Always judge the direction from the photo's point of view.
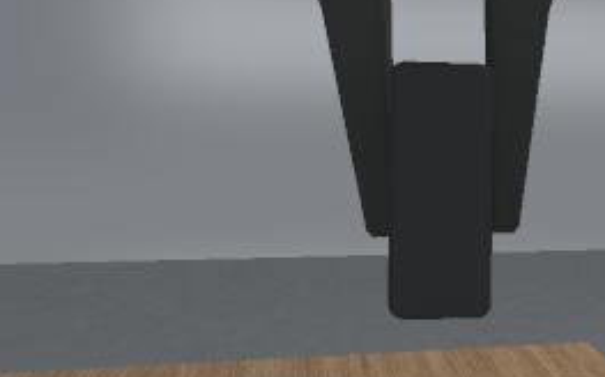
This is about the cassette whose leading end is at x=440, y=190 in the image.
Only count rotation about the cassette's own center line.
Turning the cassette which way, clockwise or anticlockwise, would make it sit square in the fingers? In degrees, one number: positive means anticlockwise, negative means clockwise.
2
